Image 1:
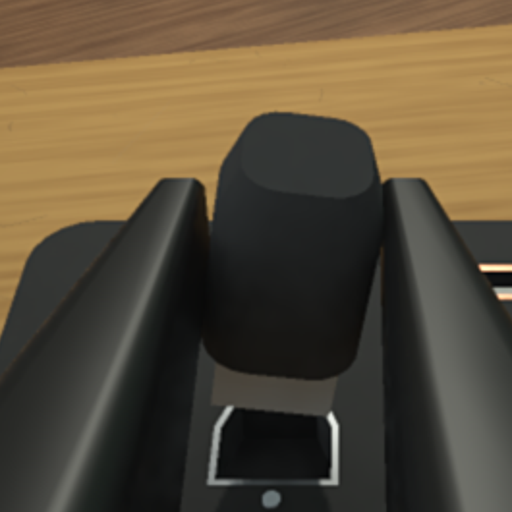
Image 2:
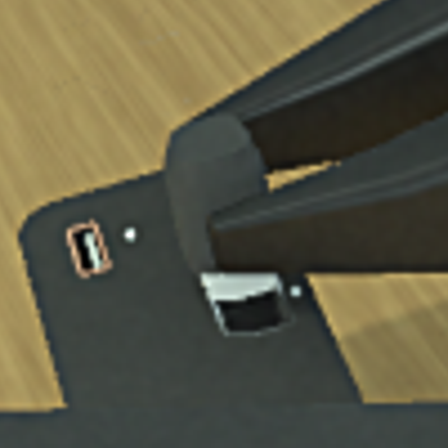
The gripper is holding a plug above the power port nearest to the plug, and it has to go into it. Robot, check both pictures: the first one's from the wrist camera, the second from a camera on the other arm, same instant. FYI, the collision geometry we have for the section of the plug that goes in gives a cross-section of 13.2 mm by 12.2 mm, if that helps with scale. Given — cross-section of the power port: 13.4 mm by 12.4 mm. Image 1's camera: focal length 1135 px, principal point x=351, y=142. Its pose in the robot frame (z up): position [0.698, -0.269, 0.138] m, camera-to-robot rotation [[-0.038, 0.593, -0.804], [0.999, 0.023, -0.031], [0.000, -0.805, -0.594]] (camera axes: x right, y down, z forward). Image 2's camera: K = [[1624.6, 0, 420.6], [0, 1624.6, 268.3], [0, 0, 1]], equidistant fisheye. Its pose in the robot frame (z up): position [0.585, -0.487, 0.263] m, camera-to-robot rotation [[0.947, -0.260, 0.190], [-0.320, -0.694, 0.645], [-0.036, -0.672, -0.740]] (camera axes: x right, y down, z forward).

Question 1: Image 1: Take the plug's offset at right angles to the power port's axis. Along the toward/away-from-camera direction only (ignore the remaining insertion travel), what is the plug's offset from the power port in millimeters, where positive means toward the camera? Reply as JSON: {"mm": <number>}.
{"mm": -2.1}
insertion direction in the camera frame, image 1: [0.00, 0.80, 0.59]
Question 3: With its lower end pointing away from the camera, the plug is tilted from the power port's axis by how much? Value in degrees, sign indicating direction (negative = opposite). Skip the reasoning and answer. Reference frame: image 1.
1.3
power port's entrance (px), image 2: x=251, y=306
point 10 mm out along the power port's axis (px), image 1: x=272, y=379
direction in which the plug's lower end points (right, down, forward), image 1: [-0.15, 0.79, 0.59]
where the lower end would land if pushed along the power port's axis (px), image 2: x=241, y=309
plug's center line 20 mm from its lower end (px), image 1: x=293, y=242
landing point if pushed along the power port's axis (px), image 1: x=276, y=422
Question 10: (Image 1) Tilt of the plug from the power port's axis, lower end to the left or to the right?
left
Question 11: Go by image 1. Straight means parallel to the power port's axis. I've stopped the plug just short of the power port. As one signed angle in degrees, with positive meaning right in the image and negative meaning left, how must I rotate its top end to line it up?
-8.5°
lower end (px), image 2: x=235, y=277
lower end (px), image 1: x=273, y=370
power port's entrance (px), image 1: x=275, y=436
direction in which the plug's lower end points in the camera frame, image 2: [0.08, 0.77, 0.63]
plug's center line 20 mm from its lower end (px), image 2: x=218, y=192
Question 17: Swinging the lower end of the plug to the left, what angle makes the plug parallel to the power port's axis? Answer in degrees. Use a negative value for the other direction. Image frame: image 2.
1.0
